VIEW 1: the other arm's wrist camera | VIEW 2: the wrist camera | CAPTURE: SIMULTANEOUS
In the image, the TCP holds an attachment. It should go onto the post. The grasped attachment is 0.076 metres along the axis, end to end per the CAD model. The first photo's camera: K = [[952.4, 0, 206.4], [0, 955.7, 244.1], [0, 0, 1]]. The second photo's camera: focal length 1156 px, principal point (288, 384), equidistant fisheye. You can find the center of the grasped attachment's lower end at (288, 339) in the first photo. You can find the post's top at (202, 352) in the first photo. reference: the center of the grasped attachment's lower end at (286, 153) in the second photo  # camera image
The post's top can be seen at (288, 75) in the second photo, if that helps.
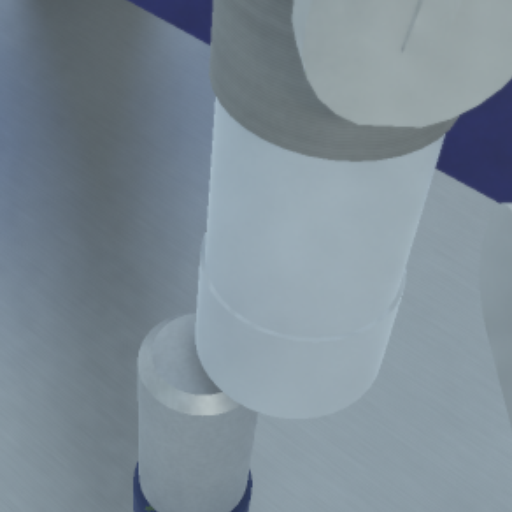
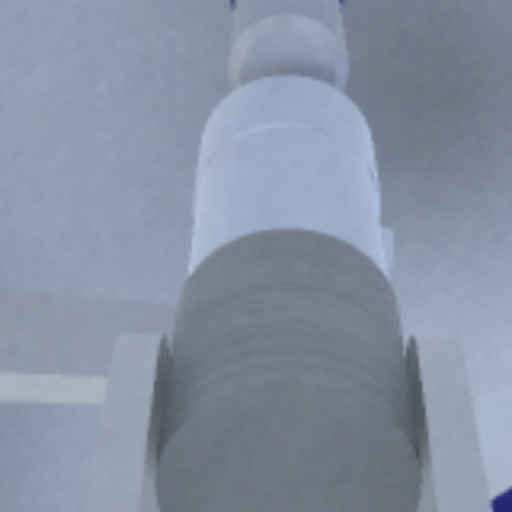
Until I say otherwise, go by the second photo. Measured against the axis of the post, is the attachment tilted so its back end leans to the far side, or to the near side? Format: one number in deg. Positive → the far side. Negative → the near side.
0

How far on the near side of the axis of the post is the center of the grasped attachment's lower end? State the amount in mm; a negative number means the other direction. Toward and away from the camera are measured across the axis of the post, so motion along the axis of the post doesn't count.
-12

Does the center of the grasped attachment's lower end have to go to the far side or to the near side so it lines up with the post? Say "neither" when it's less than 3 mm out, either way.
Near side

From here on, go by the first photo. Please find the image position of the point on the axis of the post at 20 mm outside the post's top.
(208, 258)

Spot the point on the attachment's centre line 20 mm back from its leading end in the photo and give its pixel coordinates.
(305, 243)

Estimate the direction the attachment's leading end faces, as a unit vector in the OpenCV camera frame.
[-0.05, 0.68, 0.73]

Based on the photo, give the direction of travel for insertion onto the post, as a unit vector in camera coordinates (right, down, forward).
[-0.05, 0.68, 0.73]

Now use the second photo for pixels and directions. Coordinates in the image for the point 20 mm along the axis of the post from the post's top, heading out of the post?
(288, 131)

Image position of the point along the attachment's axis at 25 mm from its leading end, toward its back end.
(287, 235)

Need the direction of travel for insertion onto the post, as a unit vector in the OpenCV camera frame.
[0.00, -0.62, 0.79]

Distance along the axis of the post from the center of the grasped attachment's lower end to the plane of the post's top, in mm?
2 mm

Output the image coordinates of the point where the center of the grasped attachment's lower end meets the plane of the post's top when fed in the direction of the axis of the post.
(286, 147)

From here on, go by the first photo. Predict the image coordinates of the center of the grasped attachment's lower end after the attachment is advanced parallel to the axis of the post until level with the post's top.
(287, 348)

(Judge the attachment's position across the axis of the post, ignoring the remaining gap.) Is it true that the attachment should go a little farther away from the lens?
No

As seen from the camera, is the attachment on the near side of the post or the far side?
far
